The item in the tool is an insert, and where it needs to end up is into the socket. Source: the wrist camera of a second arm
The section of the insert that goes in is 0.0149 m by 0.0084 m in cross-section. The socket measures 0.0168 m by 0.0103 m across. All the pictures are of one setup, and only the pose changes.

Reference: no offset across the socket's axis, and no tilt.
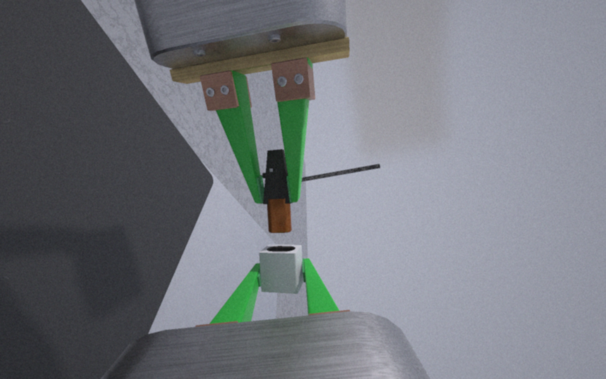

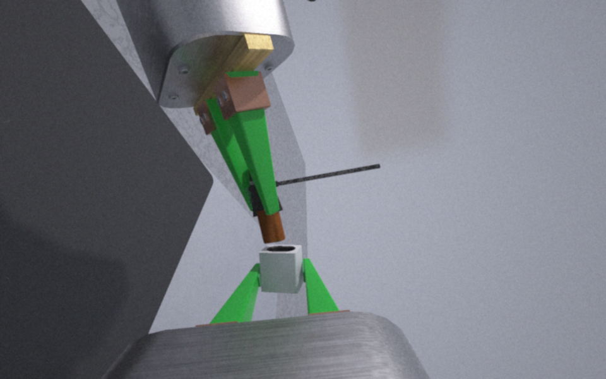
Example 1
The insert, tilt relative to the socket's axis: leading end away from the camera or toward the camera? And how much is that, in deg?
Toward, 3 degrees

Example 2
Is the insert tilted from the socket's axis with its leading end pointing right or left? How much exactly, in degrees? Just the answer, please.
Right, 10 degrees

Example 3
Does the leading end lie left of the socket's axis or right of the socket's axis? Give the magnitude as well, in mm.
Left, 3.7 mm

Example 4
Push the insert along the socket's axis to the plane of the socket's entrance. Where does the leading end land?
(275, 249)

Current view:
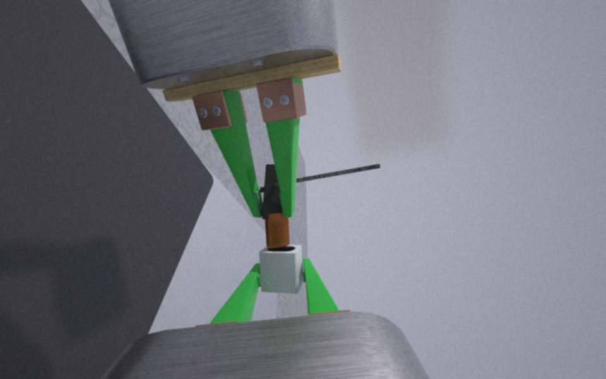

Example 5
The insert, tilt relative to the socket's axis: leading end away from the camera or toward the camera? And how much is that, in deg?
0 degrees

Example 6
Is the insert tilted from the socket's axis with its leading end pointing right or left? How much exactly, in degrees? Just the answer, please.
0 degrees

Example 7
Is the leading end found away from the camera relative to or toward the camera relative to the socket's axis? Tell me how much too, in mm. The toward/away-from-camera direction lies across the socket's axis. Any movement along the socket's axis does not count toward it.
Away, 0.6 mm

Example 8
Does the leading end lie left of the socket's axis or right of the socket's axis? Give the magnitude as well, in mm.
Left, 1.6 mm

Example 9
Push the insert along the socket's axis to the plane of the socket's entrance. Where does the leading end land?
(278, 248)

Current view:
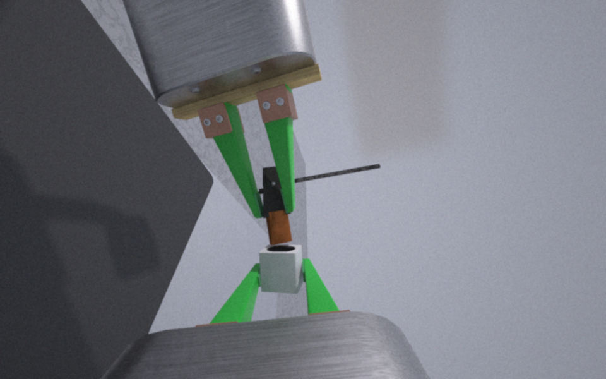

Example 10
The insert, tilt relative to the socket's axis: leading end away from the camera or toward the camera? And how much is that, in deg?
Toward, 9 degrees

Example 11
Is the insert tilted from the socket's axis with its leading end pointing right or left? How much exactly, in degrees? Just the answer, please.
Right, 6 degrees

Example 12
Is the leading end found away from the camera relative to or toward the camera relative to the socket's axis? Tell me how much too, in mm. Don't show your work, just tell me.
Away, 6.0 mm

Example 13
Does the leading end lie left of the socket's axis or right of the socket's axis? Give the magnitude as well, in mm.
Right, 0.3 mm

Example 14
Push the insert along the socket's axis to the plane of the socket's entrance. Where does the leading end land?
(281, 245)

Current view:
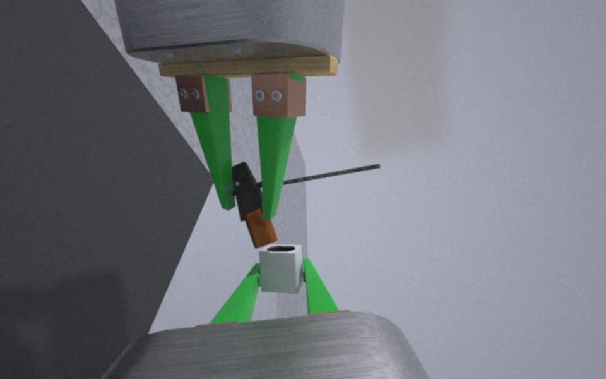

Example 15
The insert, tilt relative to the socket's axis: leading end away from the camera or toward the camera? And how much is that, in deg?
Toward, 10 degrees

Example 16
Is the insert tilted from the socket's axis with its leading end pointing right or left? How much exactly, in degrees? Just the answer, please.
Right, 17 degrees

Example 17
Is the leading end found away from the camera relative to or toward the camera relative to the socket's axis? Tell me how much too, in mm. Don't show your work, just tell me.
Toward, 7.6 mm

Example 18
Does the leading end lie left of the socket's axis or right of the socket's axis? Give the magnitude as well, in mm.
Left, 8.5 mm

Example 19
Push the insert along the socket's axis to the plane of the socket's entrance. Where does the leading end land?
(267, 253)

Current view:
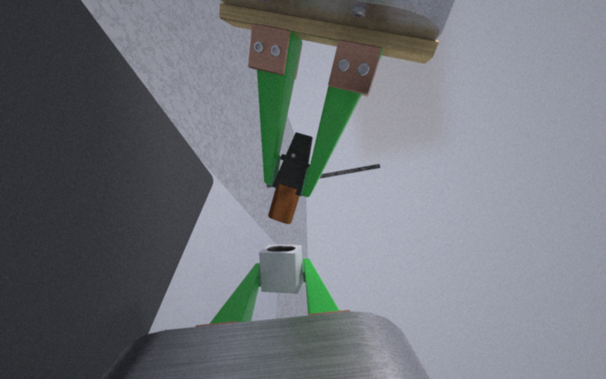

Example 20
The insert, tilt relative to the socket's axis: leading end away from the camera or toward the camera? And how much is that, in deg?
Away, 8 degrees

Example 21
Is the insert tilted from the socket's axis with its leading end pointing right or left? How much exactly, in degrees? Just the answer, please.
Left, 19 degrees

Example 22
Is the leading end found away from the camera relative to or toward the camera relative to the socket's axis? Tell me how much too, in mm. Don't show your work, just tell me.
Toward, 8.4 mm

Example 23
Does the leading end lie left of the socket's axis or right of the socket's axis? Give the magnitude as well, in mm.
Right, 0.1 mm

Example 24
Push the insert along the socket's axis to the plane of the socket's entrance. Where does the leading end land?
(281, 252)

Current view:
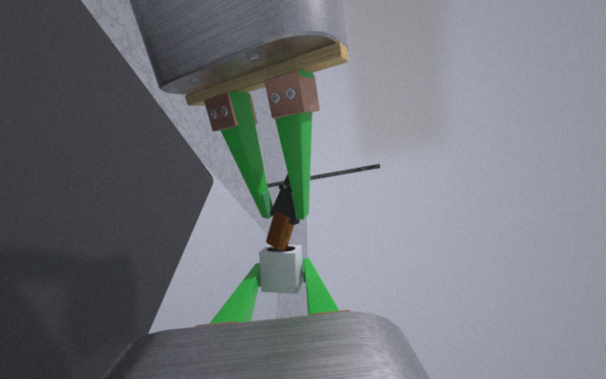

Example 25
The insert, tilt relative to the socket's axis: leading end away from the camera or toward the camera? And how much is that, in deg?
Away, 8 degrees

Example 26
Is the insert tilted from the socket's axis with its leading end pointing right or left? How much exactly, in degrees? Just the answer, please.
Left, 19 degrees

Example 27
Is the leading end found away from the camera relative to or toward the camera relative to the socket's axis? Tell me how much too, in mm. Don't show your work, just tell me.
Toward, 0.8 mm

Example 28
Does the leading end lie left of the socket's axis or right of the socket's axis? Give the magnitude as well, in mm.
Left, 2.9 mm

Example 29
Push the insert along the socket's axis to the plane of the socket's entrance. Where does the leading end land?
(276, 249)
